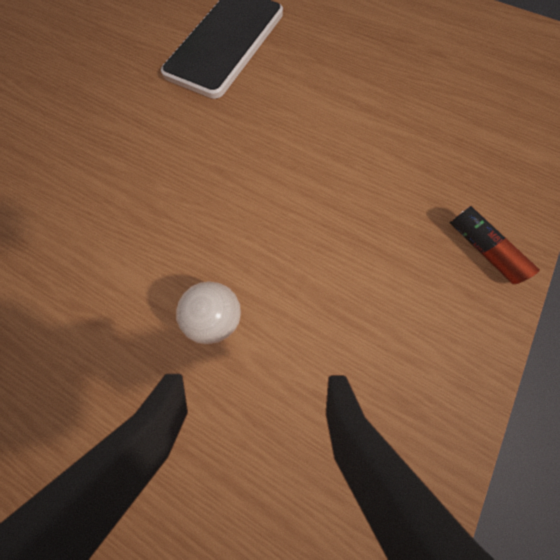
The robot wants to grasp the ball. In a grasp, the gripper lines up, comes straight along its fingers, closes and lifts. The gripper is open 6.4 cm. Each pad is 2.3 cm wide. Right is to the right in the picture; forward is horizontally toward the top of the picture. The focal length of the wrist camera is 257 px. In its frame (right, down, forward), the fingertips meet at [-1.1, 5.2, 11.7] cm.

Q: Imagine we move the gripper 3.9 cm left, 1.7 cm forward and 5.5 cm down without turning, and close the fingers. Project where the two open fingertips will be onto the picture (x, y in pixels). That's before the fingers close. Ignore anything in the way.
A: [159, 355] and [253, 356]

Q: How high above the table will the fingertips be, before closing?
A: 1.1 cm

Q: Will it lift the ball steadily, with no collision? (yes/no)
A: no

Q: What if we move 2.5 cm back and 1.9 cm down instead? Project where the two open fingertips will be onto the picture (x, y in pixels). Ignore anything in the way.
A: [194, 443] and [322, 445]

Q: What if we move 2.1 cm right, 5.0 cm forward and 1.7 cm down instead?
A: [242, 296] and [354, 296]

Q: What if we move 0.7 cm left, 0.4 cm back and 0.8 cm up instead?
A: [161, 406] and [313, 408]

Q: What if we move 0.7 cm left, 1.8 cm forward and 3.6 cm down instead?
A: [198, 354] and [303, 355]

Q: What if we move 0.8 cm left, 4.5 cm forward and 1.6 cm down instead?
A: [190, 303] and [304, 303]

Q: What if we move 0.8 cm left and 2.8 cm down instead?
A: [189, 387] and [304, 388]

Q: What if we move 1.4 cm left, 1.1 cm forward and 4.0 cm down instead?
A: [188, 365] and [292, 366]

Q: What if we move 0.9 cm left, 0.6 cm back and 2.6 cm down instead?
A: [185, 399] and [302, 401]
